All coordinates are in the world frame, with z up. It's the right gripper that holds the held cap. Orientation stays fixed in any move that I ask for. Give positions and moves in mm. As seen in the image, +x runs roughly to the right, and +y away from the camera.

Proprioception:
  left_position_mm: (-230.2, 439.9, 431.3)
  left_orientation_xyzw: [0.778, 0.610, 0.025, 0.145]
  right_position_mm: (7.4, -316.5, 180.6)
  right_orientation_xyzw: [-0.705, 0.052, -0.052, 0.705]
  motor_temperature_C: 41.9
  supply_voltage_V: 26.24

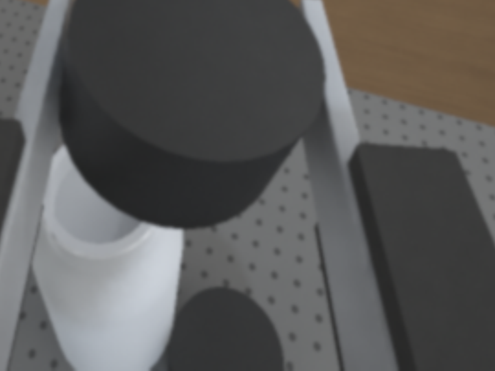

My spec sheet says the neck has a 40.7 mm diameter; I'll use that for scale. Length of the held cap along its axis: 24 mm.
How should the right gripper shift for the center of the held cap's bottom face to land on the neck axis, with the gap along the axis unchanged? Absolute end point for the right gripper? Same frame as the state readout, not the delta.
(-9.8, -298.7, 180.6)
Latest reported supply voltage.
26.24 V
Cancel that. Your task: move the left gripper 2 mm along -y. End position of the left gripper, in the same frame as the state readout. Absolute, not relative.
(-230.2, 437.9, 431.3)
